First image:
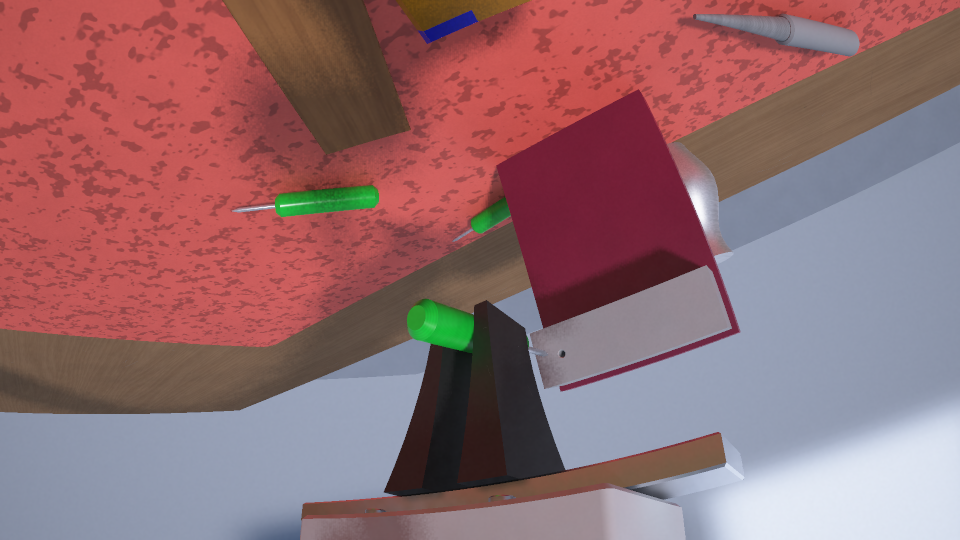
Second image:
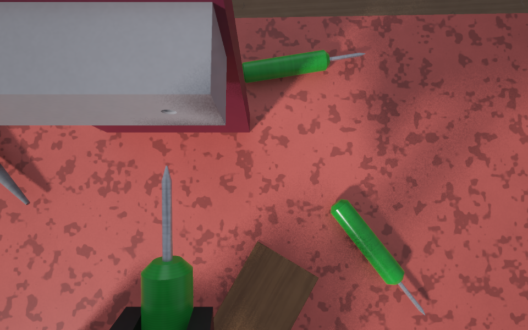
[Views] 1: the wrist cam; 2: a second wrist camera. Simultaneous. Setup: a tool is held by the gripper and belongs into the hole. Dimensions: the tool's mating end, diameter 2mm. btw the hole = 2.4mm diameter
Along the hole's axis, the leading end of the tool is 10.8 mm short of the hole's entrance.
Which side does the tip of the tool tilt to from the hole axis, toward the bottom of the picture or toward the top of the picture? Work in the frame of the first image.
Down

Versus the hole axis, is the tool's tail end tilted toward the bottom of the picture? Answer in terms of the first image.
No

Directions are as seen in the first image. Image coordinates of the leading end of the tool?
(547, 354)

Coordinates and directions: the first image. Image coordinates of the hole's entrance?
(561, 353)

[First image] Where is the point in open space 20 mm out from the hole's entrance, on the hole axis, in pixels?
(534, 354)

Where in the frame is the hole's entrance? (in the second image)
(168, 111)

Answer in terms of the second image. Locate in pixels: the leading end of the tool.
(166, 165)

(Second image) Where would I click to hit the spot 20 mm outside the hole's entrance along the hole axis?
(164, 213)

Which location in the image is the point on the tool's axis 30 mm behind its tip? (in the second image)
(168, 317)

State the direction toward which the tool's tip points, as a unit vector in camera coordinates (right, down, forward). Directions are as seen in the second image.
[0.00, -1.00, -0.03]

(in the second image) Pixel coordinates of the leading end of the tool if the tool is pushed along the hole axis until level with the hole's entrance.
(168, 111)

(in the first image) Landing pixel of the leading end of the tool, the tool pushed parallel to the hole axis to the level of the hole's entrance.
(561, 354)

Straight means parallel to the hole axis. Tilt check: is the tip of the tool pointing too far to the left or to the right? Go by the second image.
left

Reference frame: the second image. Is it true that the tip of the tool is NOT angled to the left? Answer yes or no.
no
